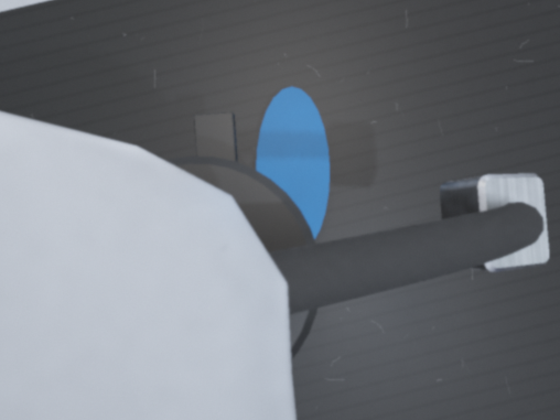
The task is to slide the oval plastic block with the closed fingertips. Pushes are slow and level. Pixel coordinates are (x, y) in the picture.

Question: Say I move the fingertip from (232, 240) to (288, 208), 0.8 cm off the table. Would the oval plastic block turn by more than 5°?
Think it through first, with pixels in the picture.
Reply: In the picture, it goes mostly right.
The center of mass is at (292, 171).
The push's line passes below the center of mass.
Pushing right, below the center of mass, turns it counterclockwise.
Answer: Yes
